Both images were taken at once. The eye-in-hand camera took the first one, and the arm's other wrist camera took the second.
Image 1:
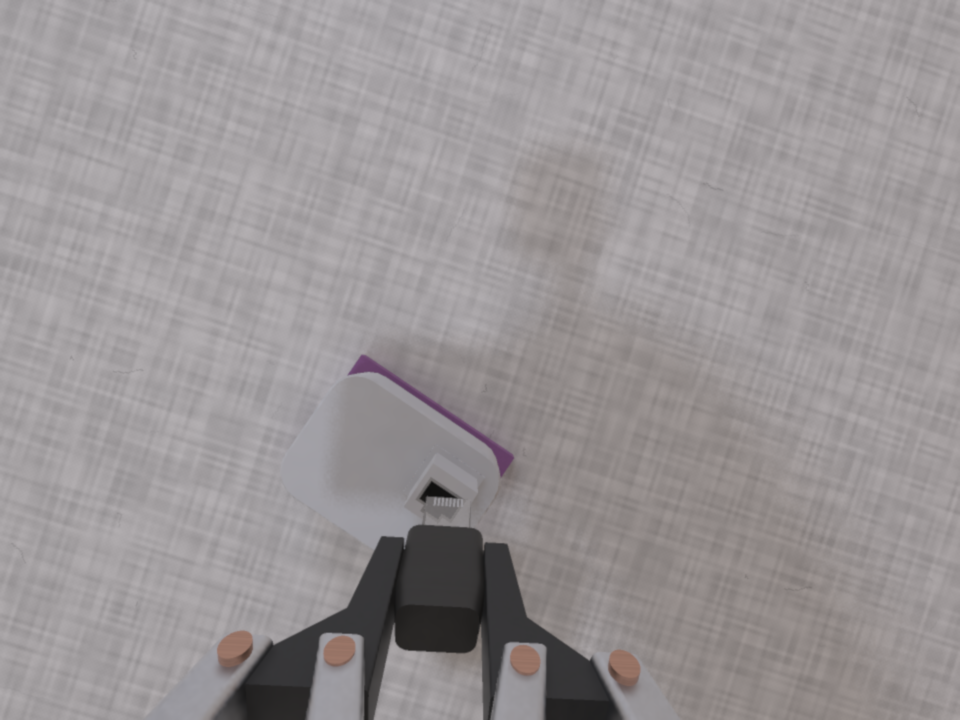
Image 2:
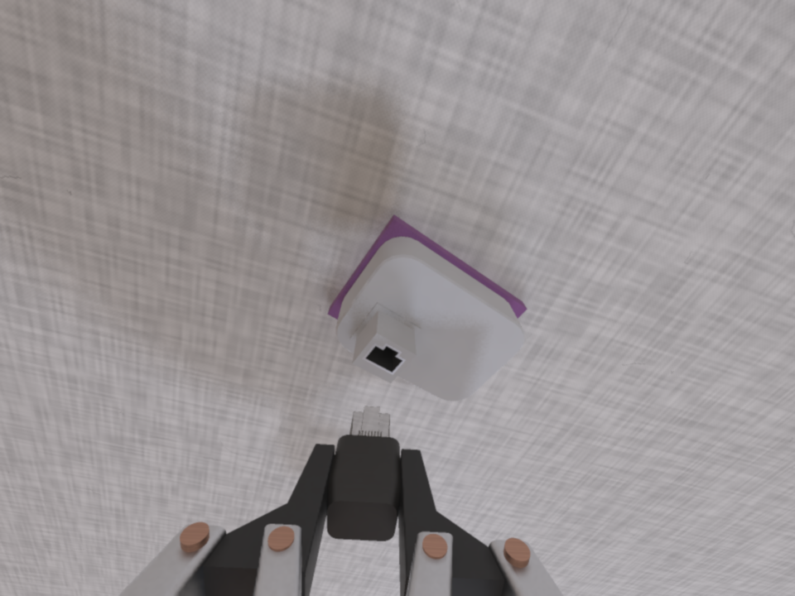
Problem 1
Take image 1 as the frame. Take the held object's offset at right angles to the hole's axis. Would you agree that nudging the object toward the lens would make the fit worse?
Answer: Yes
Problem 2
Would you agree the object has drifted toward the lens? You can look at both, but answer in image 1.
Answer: Yes
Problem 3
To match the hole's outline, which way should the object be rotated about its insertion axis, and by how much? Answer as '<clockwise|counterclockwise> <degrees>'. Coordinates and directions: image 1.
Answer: clockwise 30
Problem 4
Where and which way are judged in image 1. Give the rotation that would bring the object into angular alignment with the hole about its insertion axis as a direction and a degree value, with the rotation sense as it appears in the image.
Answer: clockwise 30 deg
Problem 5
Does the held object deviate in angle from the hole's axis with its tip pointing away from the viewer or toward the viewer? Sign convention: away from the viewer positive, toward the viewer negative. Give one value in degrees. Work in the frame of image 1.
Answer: -14
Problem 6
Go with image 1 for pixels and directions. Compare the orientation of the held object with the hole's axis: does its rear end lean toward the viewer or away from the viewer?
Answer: Away
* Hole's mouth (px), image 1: (440, 500)
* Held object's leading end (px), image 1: (448, 508)
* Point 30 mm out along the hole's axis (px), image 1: (432, 539)
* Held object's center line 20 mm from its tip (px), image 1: (443, 562)
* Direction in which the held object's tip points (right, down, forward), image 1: [-0.02, -0.26, 0.97]
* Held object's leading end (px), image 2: (371, 421)
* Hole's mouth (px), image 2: (384, 359)
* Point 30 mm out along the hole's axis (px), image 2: (381, 424)
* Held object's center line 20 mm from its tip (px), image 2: (366, 465)
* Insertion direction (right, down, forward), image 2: [-0.01, -0.49, 0.87]
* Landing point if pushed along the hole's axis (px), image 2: (374, 371)
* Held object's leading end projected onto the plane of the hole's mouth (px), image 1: (451, 482)
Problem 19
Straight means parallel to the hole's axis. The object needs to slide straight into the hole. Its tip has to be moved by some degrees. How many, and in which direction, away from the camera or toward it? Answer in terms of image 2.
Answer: 15 degrees, toward the camera.
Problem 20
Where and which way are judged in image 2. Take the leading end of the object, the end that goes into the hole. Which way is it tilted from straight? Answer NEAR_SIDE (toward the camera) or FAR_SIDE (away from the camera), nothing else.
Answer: FAR_SIDE
